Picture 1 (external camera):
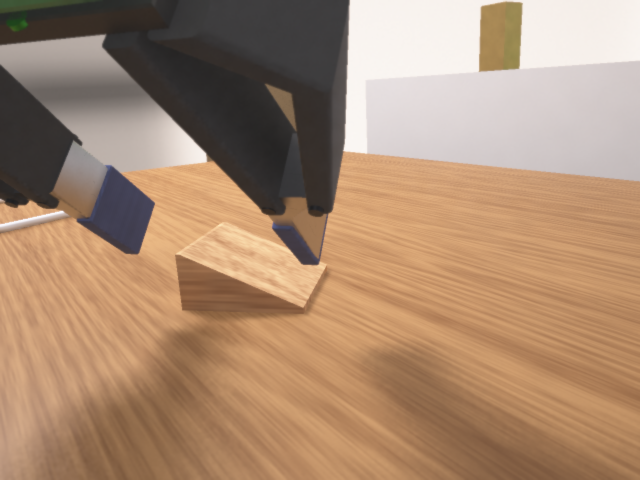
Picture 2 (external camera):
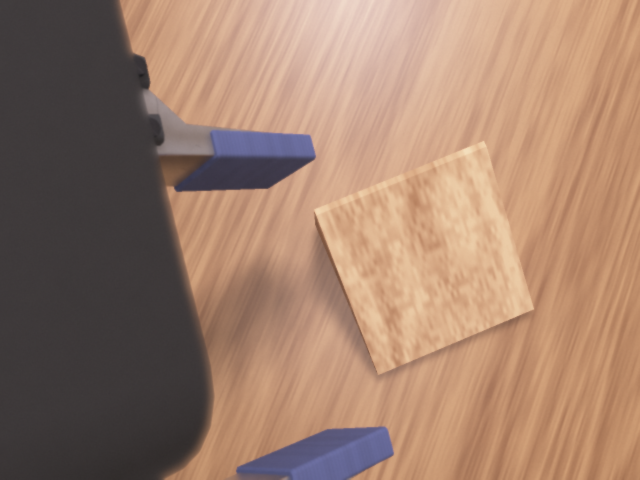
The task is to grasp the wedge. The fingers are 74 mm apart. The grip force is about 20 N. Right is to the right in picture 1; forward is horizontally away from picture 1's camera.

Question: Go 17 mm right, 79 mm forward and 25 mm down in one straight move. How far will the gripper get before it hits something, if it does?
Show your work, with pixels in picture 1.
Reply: Path of the gripper's tip: (222, 231) to (281, 236)
Height above the table: 40 mm to 15 mm
Nothing is in the way.
Answer: All the way
